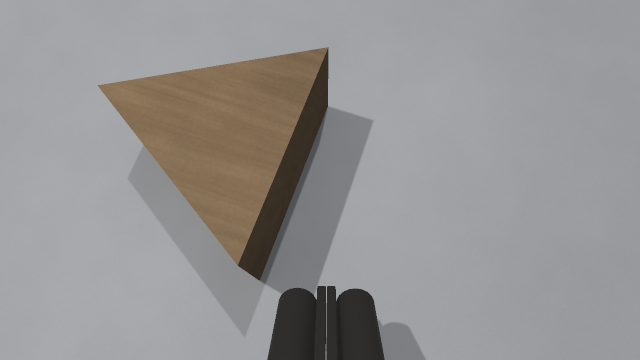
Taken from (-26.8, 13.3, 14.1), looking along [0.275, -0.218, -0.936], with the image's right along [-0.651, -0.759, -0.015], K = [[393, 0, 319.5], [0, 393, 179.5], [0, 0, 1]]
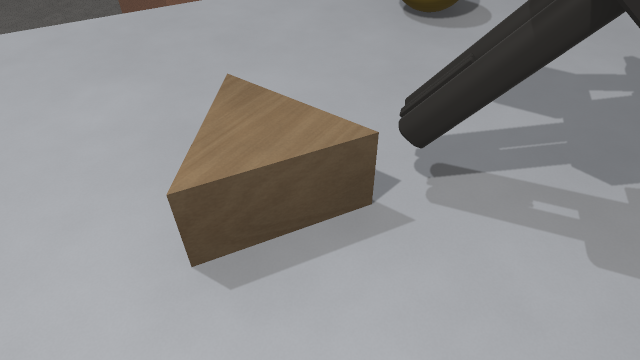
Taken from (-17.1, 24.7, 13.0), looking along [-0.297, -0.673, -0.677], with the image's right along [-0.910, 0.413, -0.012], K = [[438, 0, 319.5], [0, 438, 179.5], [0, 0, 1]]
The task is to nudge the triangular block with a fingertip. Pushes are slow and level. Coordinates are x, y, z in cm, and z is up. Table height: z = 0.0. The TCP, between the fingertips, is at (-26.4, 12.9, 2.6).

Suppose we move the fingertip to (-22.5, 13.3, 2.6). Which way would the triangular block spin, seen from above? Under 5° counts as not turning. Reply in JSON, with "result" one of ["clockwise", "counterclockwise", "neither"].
{"result": "clockwise"}
